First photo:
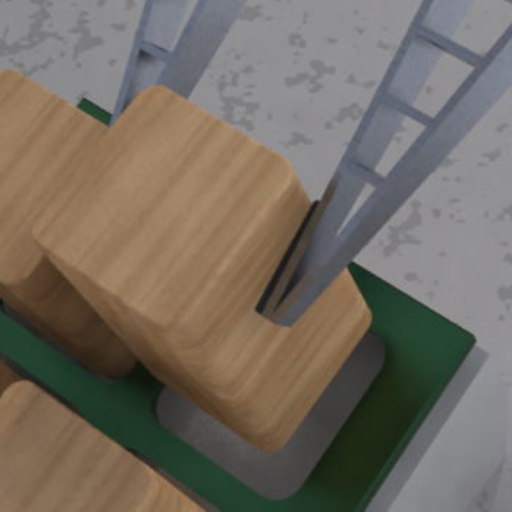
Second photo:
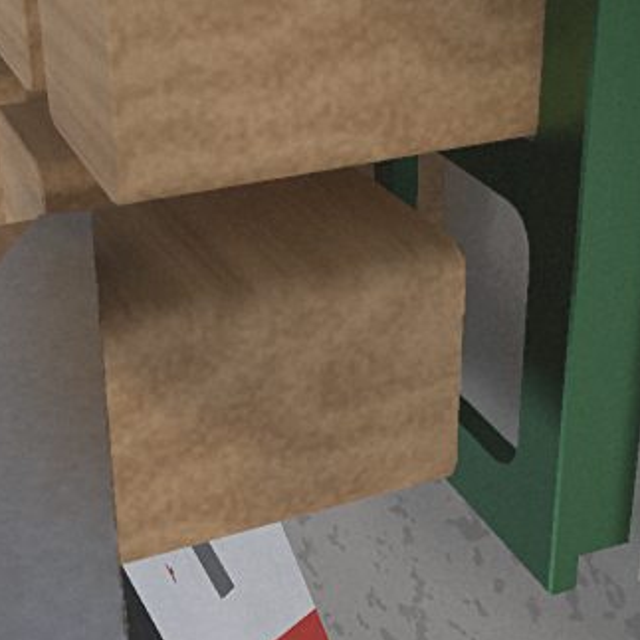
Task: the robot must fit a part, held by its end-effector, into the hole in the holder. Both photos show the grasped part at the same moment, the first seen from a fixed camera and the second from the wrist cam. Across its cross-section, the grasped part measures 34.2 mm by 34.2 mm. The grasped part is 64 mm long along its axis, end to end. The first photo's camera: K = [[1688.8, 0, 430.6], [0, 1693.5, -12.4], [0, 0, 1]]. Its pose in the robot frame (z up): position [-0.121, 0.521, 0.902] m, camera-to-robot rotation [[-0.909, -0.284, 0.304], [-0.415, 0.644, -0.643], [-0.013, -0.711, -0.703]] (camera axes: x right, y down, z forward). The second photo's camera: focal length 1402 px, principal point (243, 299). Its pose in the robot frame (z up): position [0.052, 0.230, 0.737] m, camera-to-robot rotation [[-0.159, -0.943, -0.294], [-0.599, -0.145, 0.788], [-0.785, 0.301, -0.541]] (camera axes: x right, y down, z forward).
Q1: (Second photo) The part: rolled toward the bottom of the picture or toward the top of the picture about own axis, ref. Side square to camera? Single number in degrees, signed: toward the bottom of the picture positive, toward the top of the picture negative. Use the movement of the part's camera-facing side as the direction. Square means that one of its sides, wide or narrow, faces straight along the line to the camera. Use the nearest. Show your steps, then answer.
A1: Across its leading end, its midline runs from (394, 423) to (400, 197)
Square to the camera, that would run from (425, 438) to (368, 191)
So it's rolled about 31° toward the bottom of the picture
Answer: 31
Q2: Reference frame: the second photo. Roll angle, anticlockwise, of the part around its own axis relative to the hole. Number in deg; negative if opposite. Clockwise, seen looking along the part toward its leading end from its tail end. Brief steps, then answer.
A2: Across its leading end, its midline runs from (394, 423) to (400, 197)
Matched to the hole, that would run from (394, 423) to (400, 196)
So it's rolled about 0°
Answer: 0
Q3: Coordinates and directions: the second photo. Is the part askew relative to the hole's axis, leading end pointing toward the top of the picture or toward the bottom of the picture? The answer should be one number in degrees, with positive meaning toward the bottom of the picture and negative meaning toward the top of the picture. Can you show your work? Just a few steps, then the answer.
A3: Leading end at (397, 314)
30 mm back along its center line: (188, 361)
If it were straight, that would be at (185, 358)
The difference has a component of 3.5 px toward the bottom of the picture
At about 7.83 px/mm, that's 3.5 / 7.83 = 0.4 mm
Its tail end leans asin(0.4 / 30) = 1° that way, so its leading end points toward the top of the picture
Answer: -1
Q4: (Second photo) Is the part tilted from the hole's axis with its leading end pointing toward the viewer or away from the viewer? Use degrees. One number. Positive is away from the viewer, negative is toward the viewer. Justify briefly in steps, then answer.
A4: Leading end at (397, 314)
30 mm back along its center line: (188, 361)
If it were straight, that would be at (185, 358)
The difference has a component of 2.4 px toward the viewer
At about 1.96 px/mm, that's 2.4 / 1.96 = 1.2 mm
Its tail end leans asin(1.2 / 30) = 2° that way, so its leading end points away from the viewer
Answer: 2
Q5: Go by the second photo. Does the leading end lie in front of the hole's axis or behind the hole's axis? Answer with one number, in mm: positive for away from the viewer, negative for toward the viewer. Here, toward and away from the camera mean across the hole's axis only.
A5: -4.0
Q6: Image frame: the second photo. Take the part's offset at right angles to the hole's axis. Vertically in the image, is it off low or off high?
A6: Low
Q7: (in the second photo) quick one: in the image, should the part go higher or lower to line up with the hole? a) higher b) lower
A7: a
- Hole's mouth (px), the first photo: (266, 377)
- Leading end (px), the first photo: (260, 341)
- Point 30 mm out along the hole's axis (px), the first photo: (222, 328)
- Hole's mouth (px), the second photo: (452, 294)
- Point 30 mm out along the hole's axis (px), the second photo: (251, 335)
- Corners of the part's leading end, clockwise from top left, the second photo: (341, 154), (469, 246), (456, 486), (339, 368)
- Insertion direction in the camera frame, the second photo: [0.94, -0.18, 0.30]
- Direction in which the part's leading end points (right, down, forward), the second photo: [0.92, -0.20, 0.34]
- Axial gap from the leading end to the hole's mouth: 10.5 mm
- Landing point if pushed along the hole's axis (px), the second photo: (466, 300)
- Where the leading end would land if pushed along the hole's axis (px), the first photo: (275, 358)
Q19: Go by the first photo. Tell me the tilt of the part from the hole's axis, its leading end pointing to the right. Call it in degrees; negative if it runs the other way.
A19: -1
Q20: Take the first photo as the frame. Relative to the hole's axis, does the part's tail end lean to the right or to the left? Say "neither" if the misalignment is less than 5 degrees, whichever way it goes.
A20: neither
